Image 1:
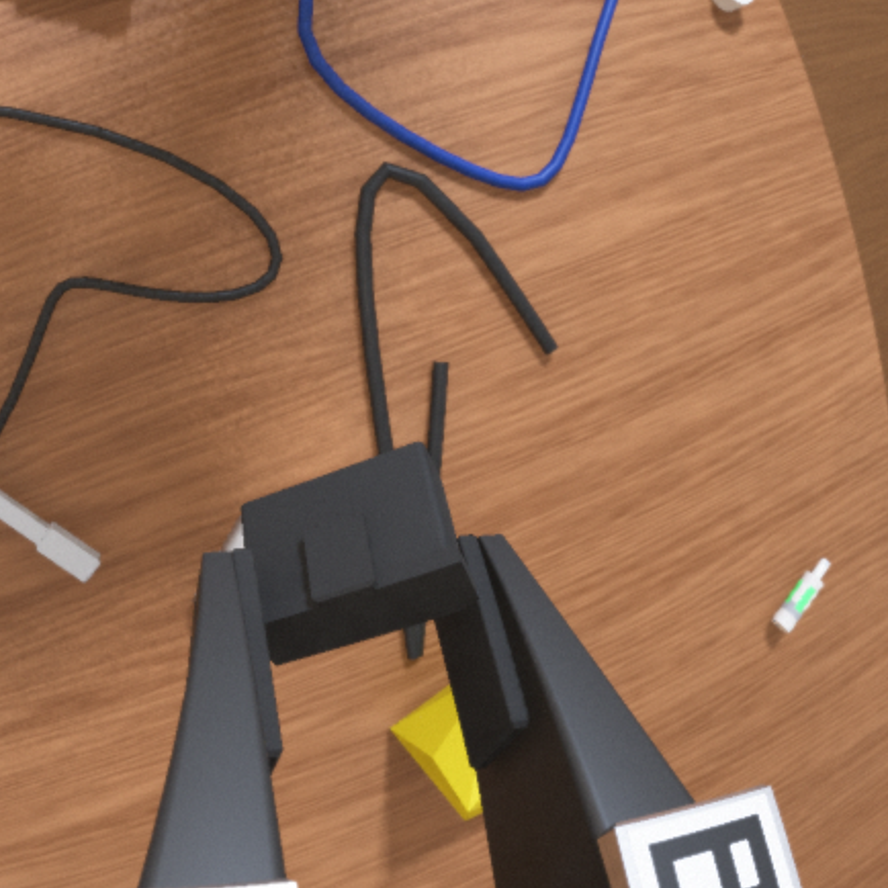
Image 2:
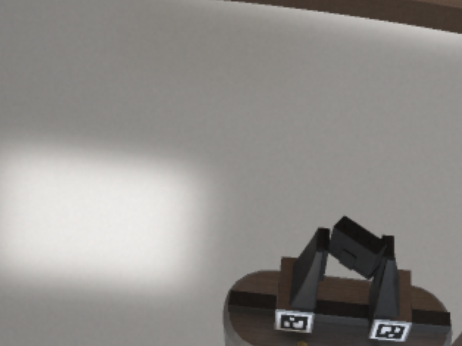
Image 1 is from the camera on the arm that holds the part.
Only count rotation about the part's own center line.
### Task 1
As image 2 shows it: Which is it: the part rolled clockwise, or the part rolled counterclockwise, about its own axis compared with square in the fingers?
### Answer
clockwise
